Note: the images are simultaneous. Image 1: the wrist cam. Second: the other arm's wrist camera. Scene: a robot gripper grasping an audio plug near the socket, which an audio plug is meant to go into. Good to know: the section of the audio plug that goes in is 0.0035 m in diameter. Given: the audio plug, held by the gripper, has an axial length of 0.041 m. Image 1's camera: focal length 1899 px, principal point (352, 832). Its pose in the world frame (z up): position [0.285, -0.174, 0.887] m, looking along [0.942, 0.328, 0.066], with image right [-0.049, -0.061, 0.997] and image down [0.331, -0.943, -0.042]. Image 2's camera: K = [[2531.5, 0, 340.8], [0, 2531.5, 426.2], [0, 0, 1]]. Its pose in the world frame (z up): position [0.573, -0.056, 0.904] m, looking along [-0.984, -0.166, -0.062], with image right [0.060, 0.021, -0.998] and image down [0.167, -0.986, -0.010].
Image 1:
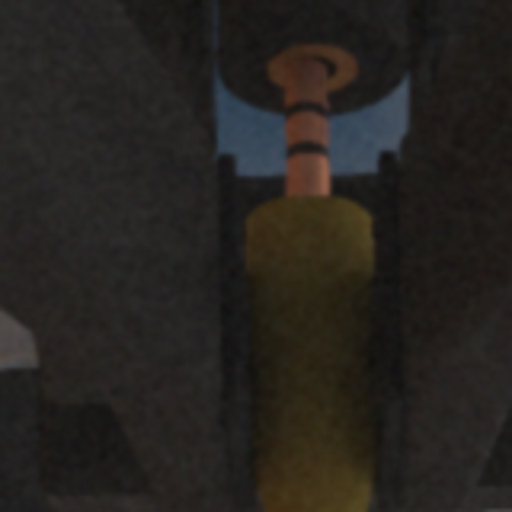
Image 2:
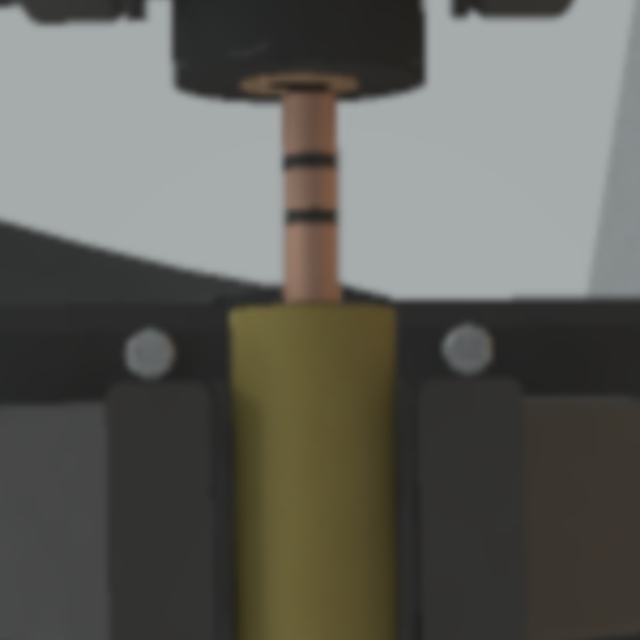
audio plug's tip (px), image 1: (305, 64)
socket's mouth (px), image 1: (312, 68)
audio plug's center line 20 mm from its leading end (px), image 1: (310, 293)
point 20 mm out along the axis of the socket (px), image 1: (318, 296)
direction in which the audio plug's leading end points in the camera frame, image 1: [-0.03, -0.99, 0.14]
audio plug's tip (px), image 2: (309, 89)
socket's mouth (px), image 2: (299, 84)
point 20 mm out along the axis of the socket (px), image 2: (304, 403)
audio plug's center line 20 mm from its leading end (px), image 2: (314, 406)
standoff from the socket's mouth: 0.2 mm
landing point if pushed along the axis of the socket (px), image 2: (309, 87)
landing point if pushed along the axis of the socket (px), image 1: (305, 62)

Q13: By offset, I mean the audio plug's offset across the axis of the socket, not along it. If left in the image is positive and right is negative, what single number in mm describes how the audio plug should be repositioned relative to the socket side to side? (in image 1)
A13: -0.6 mm

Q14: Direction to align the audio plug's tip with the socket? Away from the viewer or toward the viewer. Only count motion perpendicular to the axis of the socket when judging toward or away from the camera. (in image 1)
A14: away

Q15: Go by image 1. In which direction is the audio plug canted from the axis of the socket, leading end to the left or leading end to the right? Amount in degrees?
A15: 0 deg

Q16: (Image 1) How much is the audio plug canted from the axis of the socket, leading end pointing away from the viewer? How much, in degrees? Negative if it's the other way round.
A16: 0
